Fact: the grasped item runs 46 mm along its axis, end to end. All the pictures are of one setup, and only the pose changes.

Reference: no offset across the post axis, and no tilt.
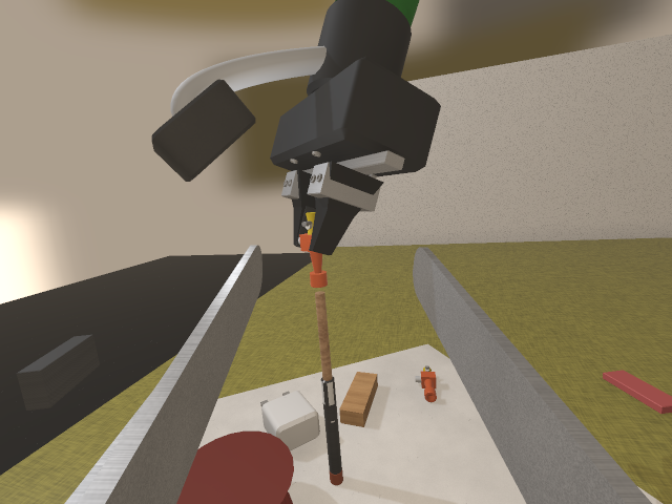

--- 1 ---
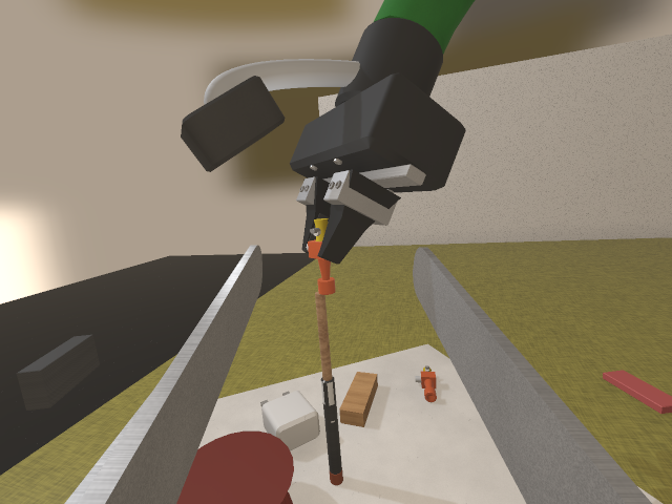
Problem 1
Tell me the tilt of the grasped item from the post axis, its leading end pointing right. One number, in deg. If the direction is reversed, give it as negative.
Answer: 0
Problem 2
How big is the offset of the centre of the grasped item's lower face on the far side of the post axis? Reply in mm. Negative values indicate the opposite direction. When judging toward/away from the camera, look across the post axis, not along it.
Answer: -2.2
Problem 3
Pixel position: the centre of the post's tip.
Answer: (319, 292)
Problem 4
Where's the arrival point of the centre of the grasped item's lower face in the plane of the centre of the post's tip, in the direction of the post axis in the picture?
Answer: (327, 293)

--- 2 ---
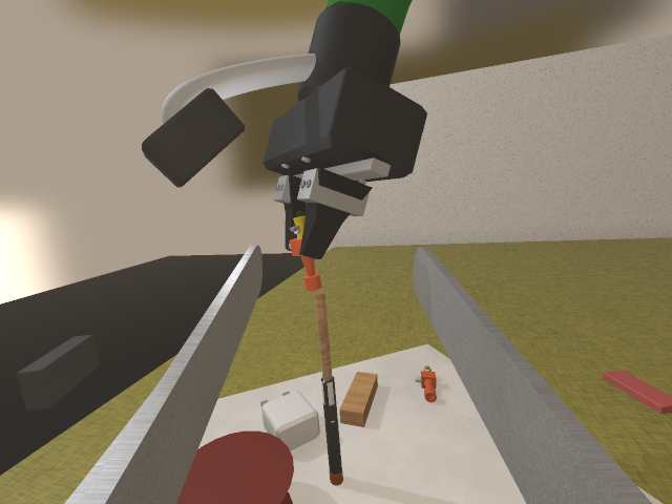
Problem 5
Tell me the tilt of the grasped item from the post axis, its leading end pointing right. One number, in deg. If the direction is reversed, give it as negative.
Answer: 6
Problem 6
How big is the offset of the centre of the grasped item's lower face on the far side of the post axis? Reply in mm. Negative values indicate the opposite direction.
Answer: 1.8
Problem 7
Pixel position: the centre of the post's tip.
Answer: (319, 292)
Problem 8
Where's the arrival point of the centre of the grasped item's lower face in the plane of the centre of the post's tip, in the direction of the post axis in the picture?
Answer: (314, 292)

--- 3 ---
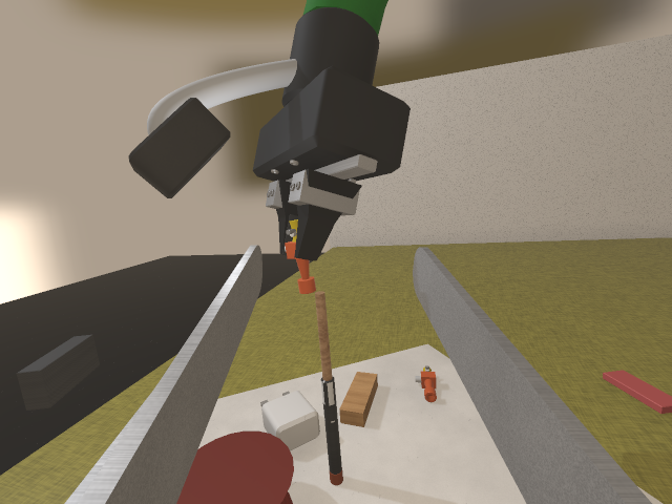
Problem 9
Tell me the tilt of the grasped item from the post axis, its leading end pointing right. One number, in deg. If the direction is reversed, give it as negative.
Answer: 4
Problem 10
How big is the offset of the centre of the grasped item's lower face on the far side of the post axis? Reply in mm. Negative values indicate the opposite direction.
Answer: 2.0
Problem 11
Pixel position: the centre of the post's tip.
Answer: (319, 292)
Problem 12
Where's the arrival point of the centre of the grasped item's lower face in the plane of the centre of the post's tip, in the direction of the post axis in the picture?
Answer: (308, 292)

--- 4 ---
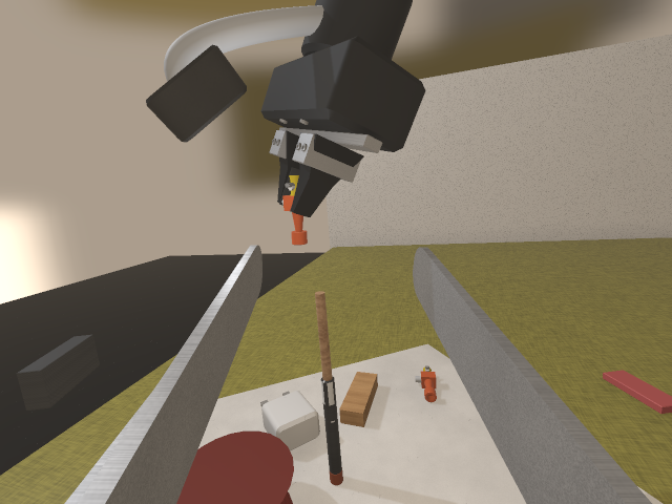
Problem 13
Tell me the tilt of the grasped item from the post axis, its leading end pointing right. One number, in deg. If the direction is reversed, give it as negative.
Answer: -2
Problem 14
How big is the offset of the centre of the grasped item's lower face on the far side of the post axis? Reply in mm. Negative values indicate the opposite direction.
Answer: 24.1
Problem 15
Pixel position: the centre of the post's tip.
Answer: (319, 292)
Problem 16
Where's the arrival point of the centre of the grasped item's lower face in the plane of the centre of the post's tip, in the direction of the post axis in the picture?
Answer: (303, 283)

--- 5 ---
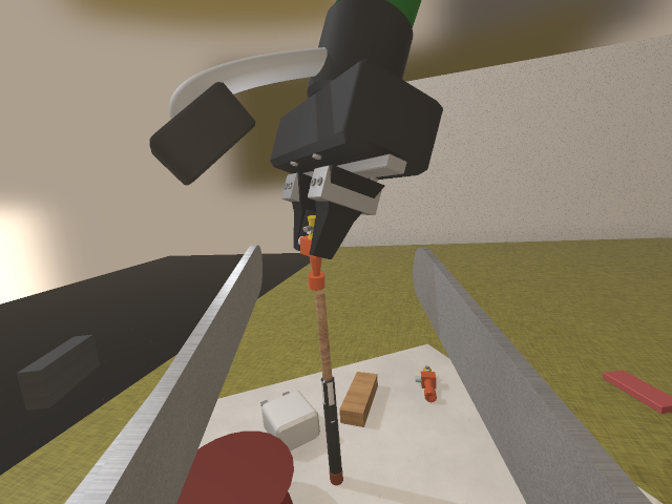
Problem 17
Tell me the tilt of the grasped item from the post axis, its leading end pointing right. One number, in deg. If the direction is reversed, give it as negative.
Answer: -3
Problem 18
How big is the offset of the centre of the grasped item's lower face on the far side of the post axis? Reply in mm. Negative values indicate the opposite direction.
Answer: 2.0
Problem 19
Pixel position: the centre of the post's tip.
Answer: (319, 292)
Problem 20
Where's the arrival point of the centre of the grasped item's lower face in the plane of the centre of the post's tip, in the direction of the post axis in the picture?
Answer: (317, 292)

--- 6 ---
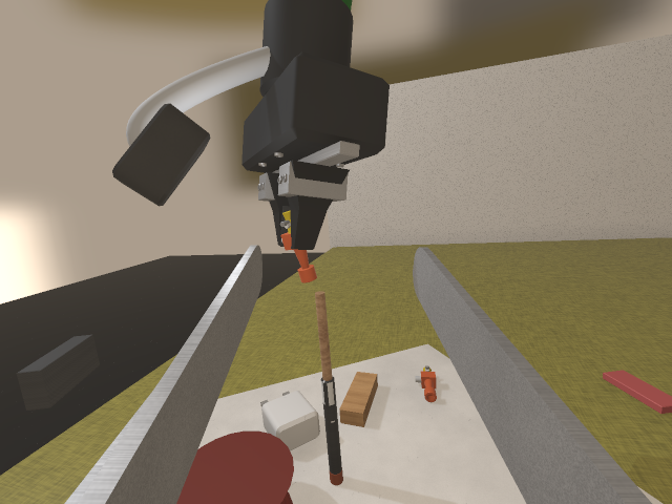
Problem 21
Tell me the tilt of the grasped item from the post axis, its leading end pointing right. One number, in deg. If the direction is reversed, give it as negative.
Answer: 11
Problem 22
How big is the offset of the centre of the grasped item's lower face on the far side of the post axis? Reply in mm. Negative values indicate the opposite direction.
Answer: 6.5
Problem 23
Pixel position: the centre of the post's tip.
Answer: (319, 292)
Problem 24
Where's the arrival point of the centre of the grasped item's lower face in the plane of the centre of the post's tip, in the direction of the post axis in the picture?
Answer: (310, 290)

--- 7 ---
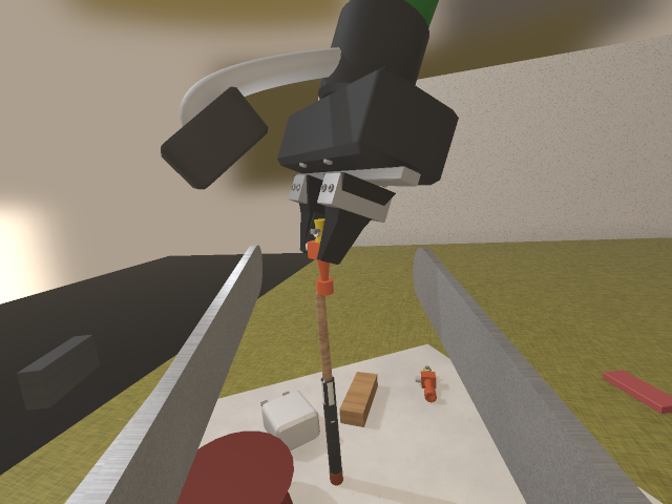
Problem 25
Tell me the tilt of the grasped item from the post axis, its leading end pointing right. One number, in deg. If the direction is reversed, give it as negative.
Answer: -2
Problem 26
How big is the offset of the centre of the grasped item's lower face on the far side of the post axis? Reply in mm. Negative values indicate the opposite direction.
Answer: -2.3
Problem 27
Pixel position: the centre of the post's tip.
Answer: (319, 292)
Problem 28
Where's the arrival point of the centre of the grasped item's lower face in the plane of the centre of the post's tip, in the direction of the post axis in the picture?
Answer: (325, 293)
